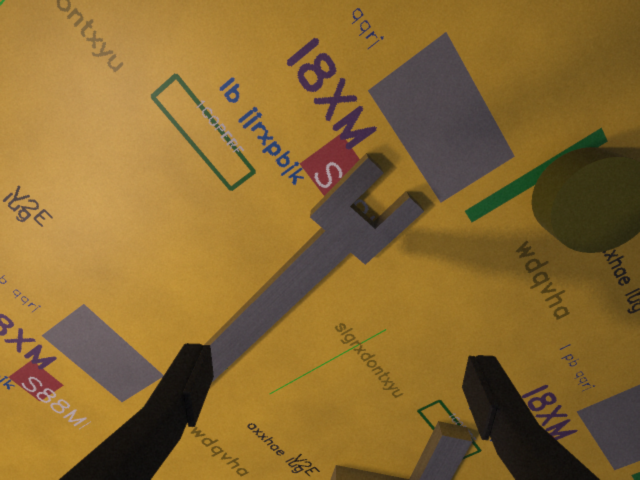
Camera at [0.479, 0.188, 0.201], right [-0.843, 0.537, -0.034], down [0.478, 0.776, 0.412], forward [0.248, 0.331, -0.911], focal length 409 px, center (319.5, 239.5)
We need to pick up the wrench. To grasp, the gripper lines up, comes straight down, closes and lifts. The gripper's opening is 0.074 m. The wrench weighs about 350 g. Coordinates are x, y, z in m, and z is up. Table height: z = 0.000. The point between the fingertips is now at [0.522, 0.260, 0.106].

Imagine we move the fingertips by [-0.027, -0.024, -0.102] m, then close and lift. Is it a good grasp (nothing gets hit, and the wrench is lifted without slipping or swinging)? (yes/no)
no
